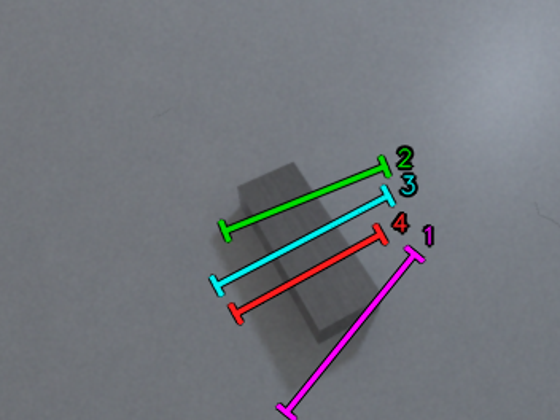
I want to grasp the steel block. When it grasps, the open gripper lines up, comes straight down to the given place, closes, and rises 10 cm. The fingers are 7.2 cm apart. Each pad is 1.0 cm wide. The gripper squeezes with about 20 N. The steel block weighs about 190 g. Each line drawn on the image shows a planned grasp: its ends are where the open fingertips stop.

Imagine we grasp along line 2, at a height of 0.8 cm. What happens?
It's held firmly, and lifts cleanly.
